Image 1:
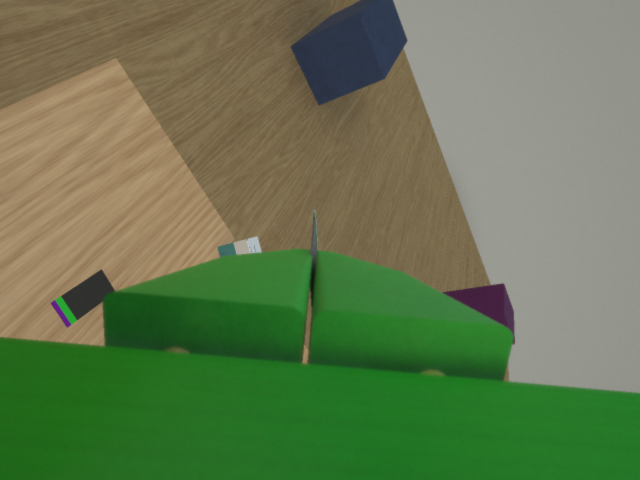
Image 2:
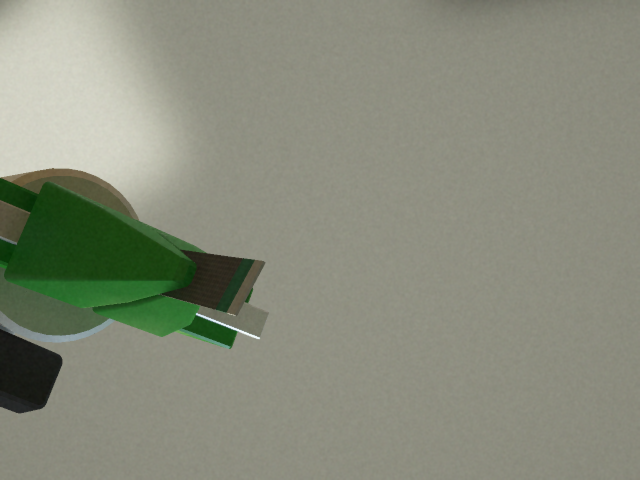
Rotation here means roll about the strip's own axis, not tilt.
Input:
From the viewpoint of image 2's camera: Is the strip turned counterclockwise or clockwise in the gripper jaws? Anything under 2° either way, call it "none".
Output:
clockwise
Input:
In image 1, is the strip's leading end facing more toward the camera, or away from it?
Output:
away
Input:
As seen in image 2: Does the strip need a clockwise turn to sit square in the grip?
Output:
no
